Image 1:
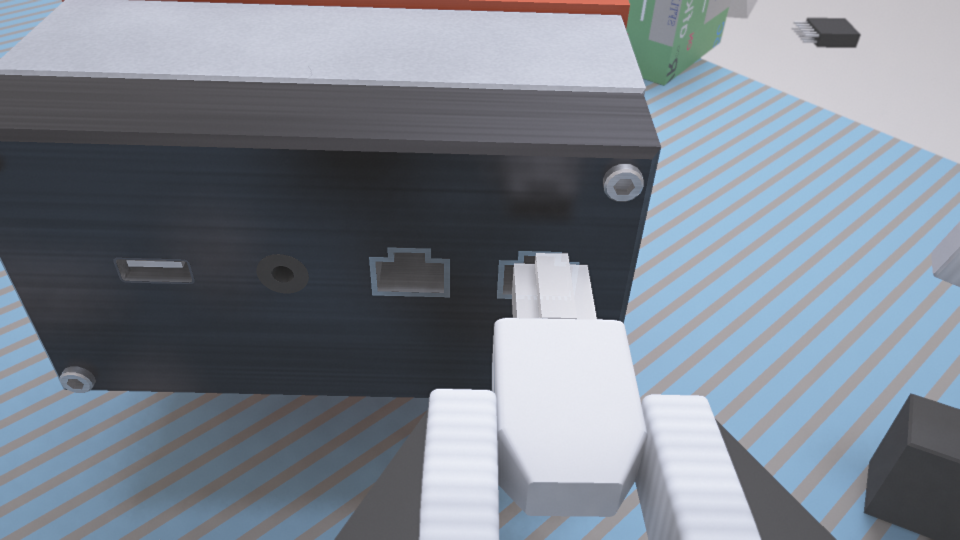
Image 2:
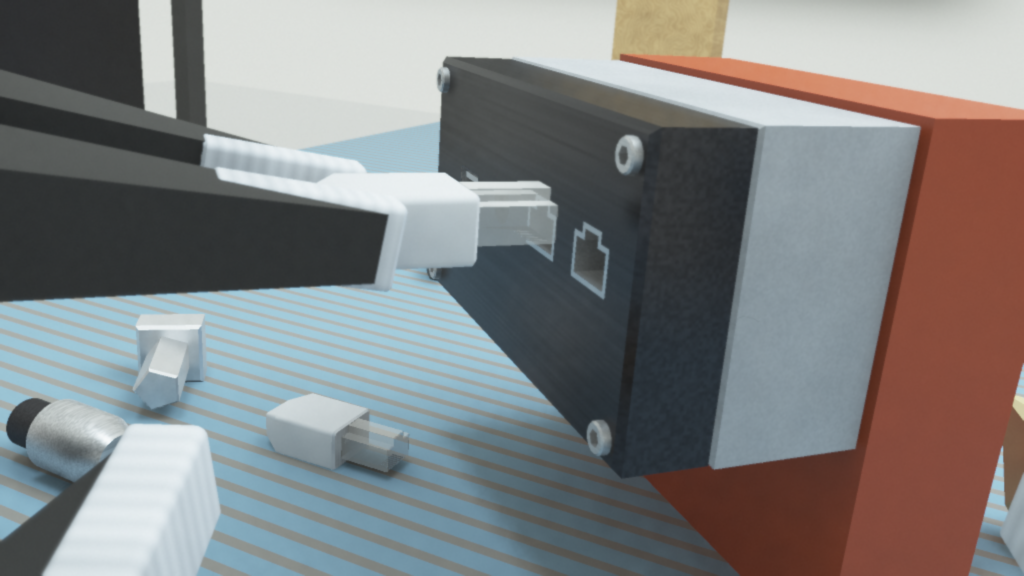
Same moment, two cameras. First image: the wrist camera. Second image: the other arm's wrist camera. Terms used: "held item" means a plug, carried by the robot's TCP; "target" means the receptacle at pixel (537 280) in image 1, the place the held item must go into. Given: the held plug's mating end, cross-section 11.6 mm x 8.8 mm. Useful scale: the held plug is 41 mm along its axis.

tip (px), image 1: (548, 279)
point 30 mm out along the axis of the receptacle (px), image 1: (547, 413)
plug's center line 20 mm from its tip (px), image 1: (559, 371)
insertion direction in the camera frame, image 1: [0.00, -0.65, 0.76]
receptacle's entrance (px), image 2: (589, 263)
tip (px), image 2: (543, 216)
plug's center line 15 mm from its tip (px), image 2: (460, 217)
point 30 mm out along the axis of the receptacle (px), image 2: (428, 271)
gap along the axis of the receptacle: 10.0 mm
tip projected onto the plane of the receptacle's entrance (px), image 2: (595, 214)
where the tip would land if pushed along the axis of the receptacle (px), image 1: (545, 240)
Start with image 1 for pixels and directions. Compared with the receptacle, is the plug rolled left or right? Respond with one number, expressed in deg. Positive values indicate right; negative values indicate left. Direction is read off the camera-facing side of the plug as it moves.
0
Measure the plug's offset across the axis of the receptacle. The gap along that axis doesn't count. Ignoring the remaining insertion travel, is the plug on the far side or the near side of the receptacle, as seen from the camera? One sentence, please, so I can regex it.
It is on the near side.
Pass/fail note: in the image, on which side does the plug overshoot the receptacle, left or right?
Right
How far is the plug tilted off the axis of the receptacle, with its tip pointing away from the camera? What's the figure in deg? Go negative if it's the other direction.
0
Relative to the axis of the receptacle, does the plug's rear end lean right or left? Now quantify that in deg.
0°
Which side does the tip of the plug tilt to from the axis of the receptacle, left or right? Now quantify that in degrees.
0°
